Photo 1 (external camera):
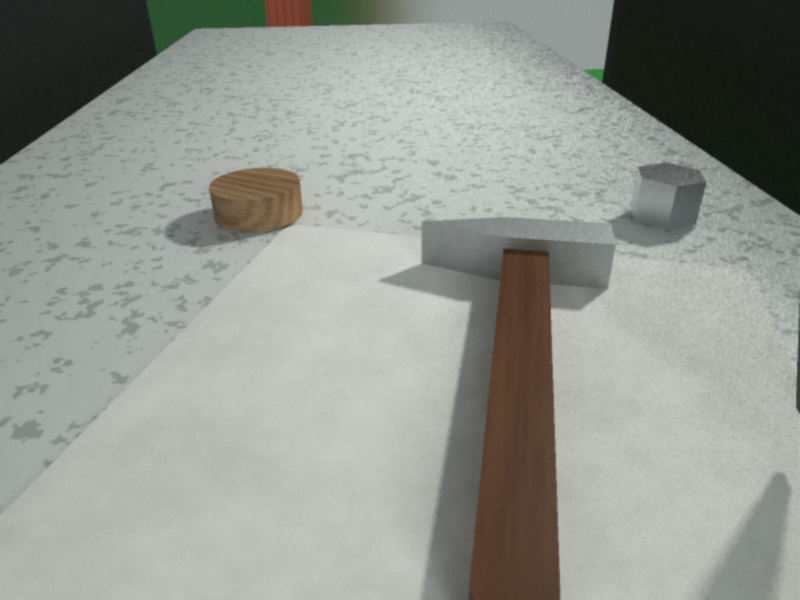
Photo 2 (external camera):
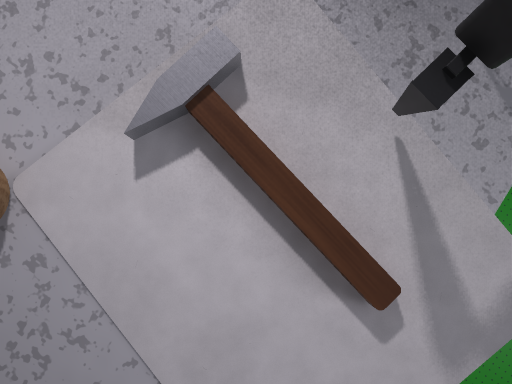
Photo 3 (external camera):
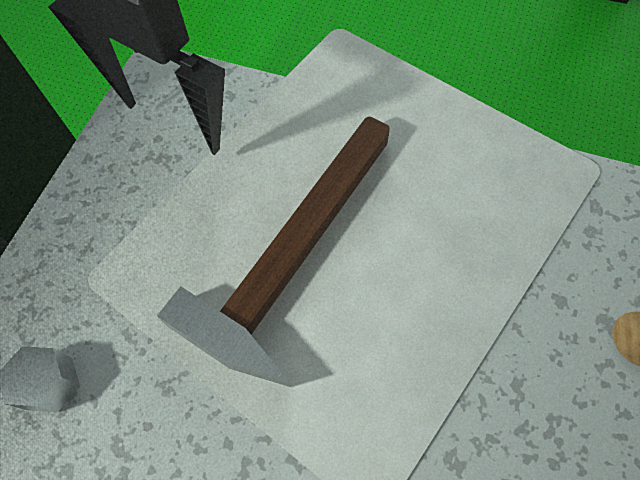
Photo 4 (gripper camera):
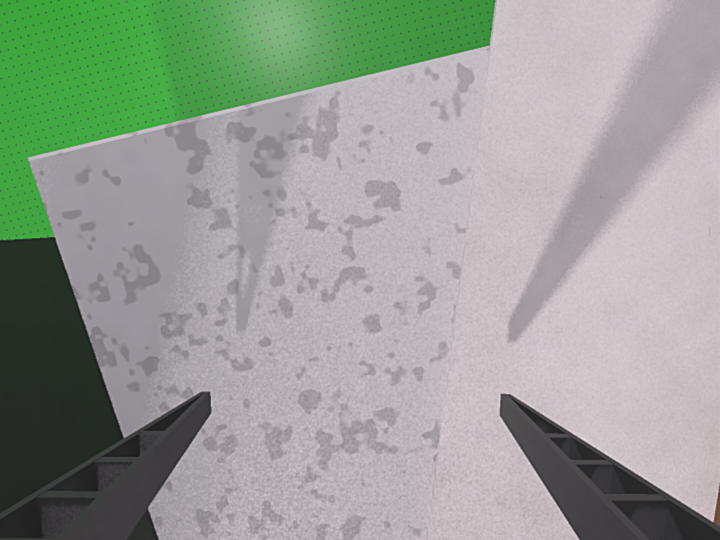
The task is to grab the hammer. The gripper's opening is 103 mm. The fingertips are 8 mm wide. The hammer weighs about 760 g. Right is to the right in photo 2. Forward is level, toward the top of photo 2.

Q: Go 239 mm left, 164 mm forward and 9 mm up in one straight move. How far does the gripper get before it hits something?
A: All the way
